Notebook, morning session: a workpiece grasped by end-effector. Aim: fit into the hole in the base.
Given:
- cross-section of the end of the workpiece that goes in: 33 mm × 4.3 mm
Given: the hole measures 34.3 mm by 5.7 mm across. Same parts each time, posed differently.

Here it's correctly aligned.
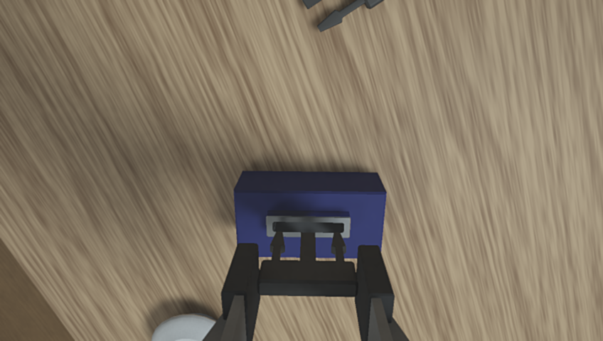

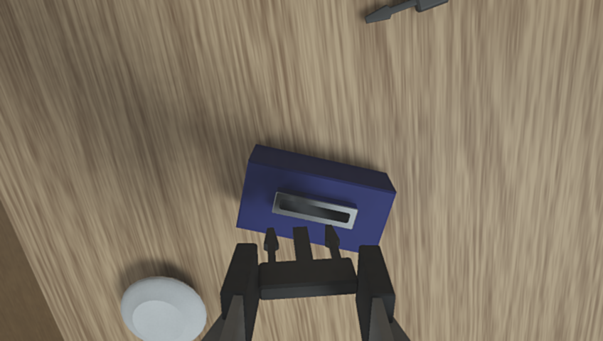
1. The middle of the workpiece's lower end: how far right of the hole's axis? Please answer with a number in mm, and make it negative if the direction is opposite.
-6.9
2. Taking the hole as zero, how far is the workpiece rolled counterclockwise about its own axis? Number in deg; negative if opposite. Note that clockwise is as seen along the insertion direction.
12.5
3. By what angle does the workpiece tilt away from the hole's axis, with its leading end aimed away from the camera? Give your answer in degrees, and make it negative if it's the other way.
-6.6
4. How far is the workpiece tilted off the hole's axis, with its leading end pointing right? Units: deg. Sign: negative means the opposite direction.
-7.0
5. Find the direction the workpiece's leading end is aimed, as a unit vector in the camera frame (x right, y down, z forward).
[-0.10, -0.46, 0.88]

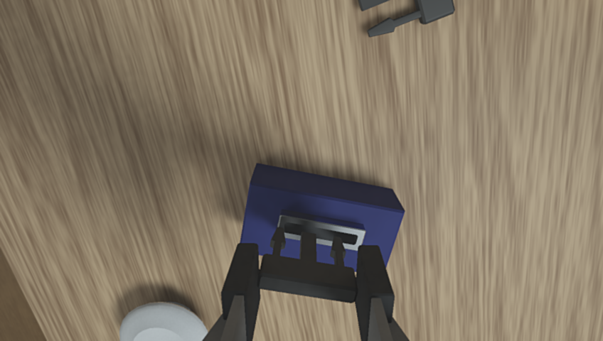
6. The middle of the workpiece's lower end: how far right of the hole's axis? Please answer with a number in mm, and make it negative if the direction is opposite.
-5.9
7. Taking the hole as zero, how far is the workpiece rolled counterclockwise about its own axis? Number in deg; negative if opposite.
1.6
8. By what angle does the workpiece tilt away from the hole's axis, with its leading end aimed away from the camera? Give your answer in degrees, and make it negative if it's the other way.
0.0
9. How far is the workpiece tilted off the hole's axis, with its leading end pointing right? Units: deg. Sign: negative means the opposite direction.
1.2
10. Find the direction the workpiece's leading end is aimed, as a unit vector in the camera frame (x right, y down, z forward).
[0.02, -0.35, 0.94]

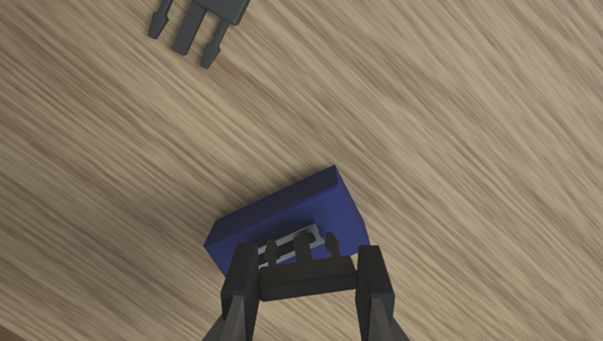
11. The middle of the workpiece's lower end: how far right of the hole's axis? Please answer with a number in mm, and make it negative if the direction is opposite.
8.2
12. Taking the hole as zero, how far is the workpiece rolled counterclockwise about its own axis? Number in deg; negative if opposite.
-21.6
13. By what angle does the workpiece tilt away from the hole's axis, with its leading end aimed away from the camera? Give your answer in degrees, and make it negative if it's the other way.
3.9
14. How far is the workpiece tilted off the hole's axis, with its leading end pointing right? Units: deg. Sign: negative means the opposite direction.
-5.9
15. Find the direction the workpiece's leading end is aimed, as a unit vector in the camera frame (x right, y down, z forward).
[-0.09, -0.30, 0.95]

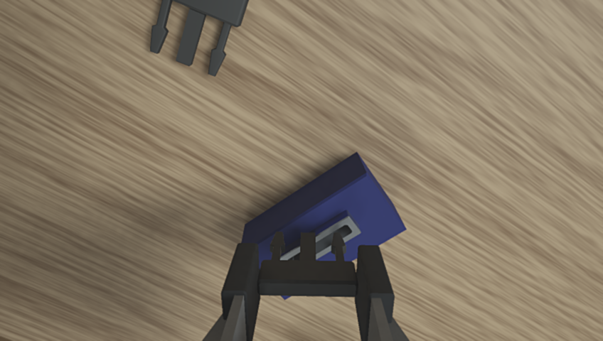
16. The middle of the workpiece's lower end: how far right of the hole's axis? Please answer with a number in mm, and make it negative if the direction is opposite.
-4.6
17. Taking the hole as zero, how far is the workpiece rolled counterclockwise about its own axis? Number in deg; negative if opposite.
-35.6
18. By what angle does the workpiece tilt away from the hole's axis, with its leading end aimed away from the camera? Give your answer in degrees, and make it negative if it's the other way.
3.6
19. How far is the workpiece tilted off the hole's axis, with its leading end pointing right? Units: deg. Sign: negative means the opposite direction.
2.9
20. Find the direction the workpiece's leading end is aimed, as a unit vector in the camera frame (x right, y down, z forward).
[0.02, -0.35, 0.94]

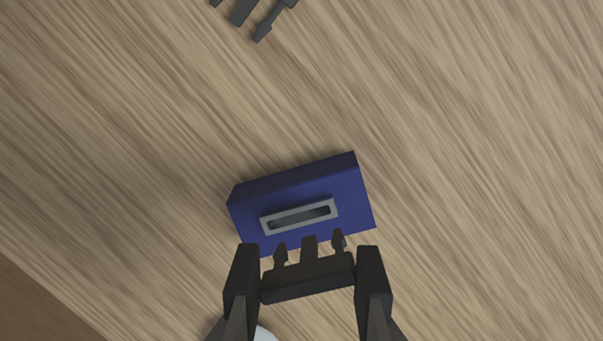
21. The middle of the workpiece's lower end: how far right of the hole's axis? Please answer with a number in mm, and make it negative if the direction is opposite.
6.0
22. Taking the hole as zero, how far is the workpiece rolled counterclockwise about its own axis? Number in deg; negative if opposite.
-0.6
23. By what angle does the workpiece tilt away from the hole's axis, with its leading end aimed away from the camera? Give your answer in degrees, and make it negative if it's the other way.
3.2
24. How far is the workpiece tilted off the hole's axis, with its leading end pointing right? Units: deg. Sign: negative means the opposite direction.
1.7
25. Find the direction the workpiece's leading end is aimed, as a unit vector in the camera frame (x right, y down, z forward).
[0.05, -0.30, 0.95]

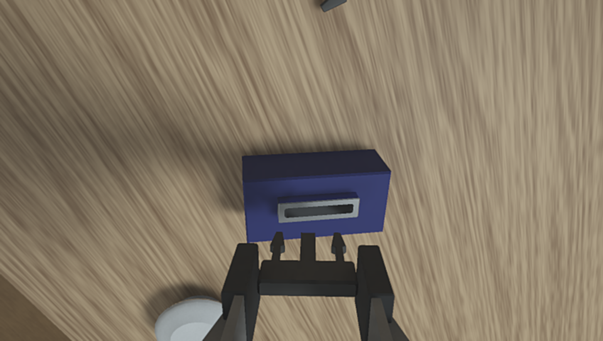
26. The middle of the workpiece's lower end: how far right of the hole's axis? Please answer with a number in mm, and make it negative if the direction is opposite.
-8.5
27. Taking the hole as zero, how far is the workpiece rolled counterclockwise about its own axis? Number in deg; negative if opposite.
0.0
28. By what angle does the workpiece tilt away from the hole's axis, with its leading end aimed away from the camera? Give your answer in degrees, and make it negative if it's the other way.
9.8
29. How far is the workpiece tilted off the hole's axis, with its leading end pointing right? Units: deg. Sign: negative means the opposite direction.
7.4
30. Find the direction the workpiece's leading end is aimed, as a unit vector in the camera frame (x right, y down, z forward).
[0.02, -0.35, 0.94]

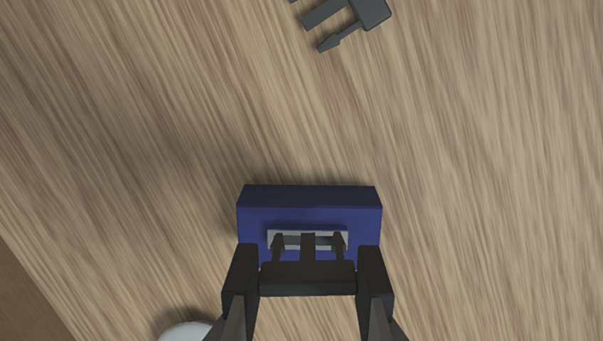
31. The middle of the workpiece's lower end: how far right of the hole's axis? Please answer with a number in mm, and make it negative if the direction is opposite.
0.3
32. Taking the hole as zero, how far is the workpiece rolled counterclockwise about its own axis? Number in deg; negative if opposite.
2.6
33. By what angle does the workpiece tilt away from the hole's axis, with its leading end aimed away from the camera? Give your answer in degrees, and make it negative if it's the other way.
0.0
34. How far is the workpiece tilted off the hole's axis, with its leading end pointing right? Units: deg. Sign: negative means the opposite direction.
0.0
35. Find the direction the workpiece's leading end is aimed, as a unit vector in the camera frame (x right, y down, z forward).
[0.02, -0.35, 0.94]
